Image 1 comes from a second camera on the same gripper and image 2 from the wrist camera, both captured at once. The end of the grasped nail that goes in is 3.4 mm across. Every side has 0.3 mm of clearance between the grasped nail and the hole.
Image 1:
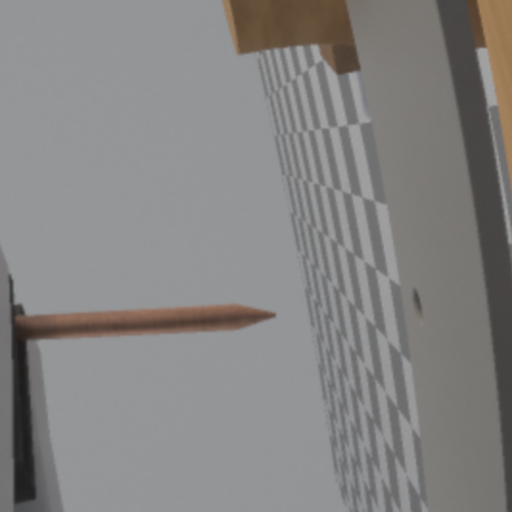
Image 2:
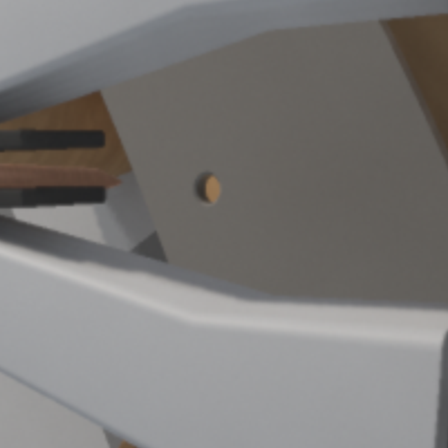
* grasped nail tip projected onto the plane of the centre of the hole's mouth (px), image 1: (412, 287)

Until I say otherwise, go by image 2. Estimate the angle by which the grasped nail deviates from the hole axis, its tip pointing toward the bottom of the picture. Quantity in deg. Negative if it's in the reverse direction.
2

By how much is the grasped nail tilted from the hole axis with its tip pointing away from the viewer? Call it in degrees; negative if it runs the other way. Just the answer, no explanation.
-10

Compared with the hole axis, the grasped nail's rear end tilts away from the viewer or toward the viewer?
away
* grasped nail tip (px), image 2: (121, 181)
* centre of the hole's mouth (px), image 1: (417, 306)
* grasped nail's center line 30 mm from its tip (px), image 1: (50, 326)
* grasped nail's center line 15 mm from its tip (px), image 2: (38, 178)
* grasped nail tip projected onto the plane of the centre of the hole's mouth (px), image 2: (192, 180)
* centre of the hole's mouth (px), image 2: (206, 189)

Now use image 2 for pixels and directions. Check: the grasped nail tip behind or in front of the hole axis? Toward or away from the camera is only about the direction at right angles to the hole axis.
behind

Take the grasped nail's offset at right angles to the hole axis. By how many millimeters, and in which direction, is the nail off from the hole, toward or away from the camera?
2.5 mm away from the camera
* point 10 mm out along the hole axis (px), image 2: (169, 190)
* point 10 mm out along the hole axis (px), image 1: (342, 322)

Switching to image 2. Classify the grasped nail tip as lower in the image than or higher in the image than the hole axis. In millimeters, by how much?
higher, 1.2 mm
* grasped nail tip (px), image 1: (275, 314)
